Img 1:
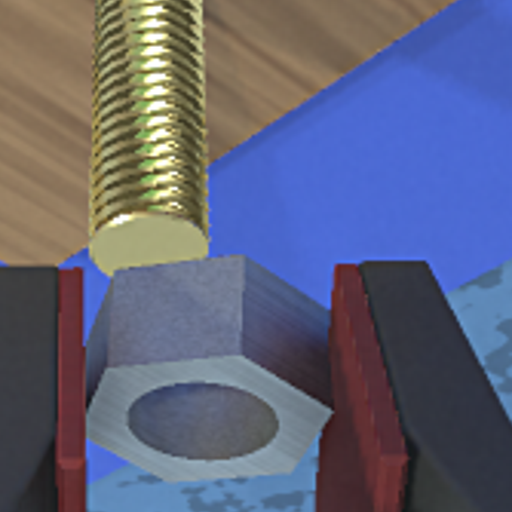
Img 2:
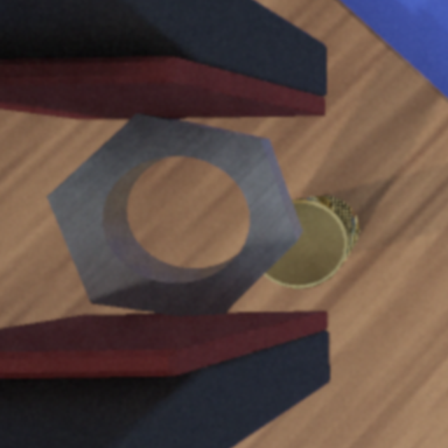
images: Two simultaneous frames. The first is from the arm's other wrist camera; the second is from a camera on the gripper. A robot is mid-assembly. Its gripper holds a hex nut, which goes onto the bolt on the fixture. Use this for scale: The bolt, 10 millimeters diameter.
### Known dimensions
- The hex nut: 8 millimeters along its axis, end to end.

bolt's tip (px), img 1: (148, 252)
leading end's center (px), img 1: (207, 322)
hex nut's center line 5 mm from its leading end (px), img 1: (204, 380)
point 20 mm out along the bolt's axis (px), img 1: (149, 465)
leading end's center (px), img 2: (195, 210)
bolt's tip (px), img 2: (299, 244)
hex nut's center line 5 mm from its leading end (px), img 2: (185, 215)
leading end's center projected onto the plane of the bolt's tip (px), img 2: (219, 207)
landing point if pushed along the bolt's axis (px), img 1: (204, 191)
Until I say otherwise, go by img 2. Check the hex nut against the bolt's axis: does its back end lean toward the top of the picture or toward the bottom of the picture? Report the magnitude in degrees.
4° down
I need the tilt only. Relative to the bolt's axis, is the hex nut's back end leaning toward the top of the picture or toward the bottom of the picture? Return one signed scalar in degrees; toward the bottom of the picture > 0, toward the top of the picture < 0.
4
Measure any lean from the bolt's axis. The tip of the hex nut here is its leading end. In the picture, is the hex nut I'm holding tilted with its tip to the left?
Yes
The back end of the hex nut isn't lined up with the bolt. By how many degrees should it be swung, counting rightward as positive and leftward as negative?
-2°
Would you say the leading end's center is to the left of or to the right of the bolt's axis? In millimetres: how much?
7.7 mm left
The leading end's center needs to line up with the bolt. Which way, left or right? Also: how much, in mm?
7.7 mm right
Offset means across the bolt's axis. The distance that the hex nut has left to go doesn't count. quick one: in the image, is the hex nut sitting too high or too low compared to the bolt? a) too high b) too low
a
